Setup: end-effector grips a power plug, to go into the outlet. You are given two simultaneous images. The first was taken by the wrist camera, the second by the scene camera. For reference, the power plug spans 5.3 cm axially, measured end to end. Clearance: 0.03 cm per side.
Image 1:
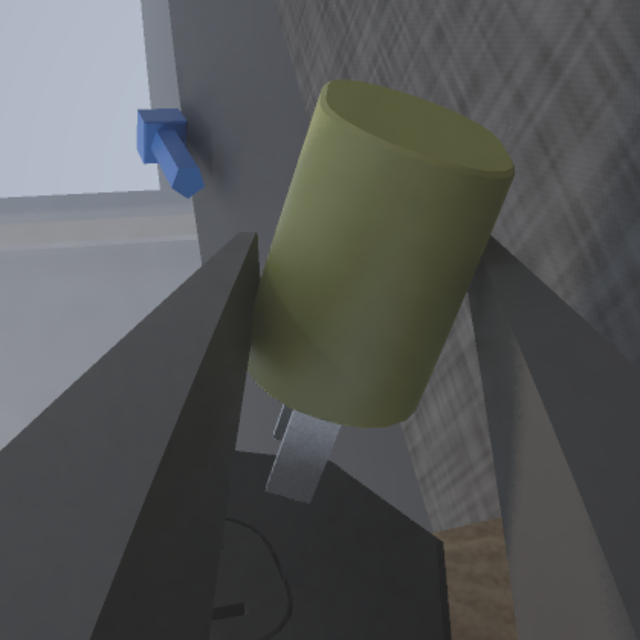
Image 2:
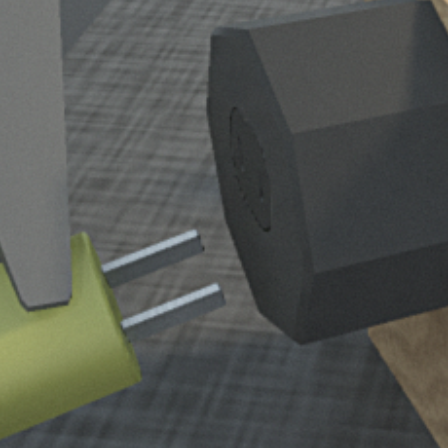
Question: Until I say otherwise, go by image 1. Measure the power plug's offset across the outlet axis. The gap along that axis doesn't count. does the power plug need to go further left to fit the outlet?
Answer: yes

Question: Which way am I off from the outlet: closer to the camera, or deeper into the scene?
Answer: Deeper into the scene.

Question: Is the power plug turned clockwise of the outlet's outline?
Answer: Yes.

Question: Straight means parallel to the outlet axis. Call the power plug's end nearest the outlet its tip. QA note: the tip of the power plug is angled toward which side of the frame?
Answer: Left
